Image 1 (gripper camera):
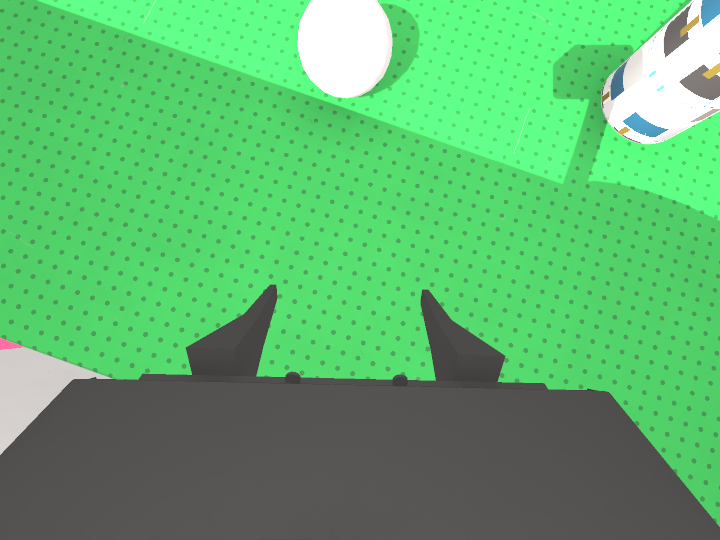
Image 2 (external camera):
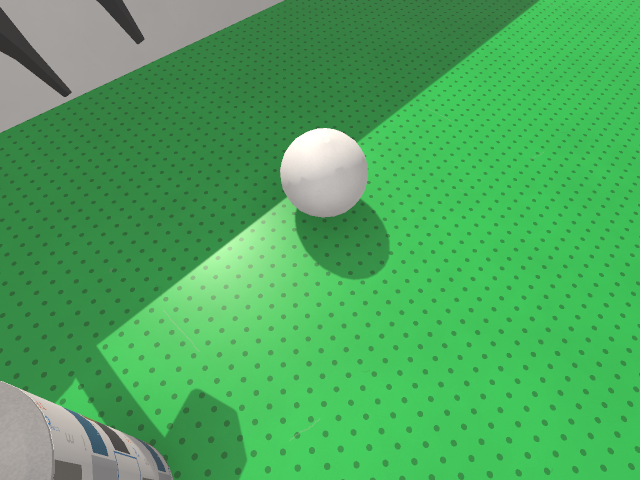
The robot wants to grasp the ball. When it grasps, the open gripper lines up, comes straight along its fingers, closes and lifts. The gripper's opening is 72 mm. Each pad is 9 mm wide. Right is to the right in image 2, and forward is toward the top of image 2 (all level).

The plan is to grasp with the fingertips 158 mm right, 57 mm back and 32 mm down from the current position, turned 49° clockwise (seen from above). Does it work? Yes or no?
Yes
